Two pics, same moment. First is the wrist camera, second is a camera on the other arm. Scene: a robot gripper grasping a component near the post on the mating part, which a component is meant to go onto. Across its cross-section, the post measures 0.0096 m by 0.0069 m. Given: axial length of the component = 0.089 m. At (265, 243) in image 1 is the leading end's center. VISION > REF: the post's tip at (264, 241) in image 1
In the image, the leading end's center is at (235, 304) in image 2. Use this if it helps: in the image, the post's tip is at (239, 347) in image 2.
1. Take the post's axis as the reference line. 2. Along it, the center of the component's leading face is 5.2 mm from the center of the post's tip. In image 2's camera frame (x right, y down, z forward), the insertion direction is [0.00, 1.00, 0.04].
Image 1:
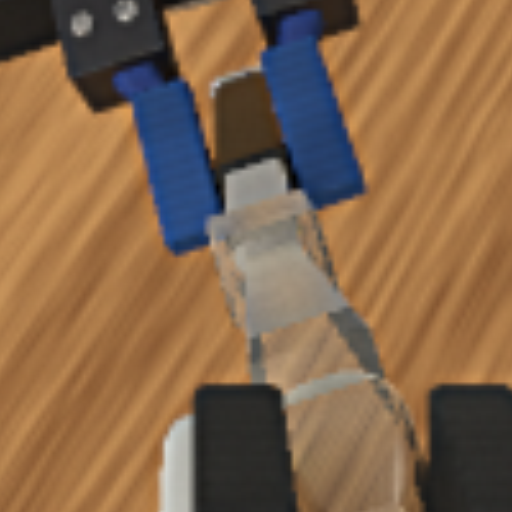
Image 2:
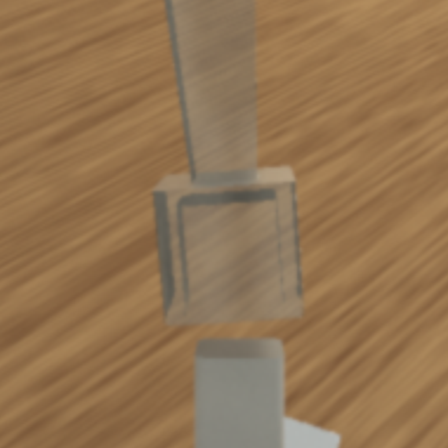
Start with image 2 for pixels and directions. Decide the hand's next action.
Tilt the component's rear end 4° to the right and 5° further from the camera, pivoting on its leading end. Shift the component 0.0015 m further from the camera. Then slide it straight on.

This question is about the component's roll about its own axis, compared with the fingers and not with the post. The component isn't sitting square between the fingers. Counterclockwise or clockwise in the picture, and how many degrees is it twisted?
Counterclockwise, 17°

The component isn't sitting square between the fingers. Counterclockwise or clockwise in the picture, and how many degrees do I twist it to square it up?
Clockwise, 17°
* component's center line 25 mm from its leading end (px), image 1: (285, 294)
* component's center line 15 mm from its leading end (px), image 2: (225, 167)
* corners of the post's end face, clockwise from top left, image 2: (197, 338), (281, 338), (284, 357), (193, 357)
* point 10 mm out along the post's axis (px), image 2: (239, 258)
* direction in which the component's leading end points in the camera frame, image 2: [0.07, 0.99, 0.12]
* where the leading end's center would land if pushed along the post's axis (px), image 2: (235, 352)
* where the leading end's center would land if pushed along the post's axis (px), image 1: (264, 231)

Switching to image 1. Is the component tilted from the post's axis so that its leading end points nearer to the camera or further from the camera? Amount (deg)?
further, 5°

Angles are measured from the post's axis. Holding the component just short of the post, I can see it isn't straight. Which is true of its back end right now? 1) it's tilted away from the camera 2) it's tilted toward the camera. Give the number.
2
